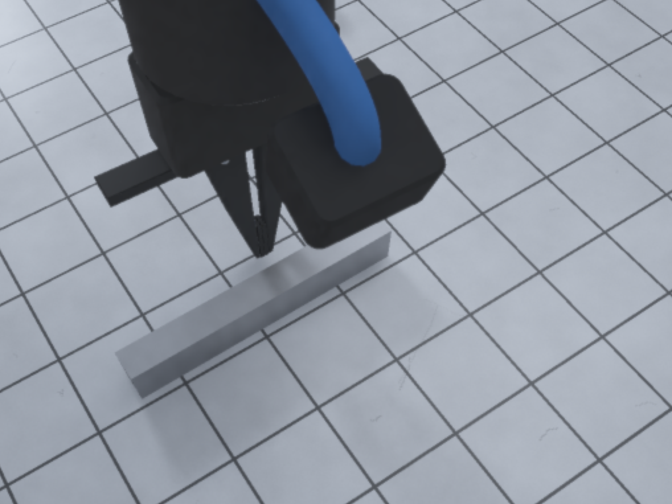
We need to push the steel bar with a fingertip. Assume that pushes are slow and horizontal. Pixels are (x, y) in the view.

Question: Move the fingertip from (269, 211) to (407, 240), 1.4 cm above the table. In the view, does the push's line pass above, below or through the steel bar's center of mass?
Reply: Above it

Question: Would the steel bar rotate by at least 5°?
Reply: Yes
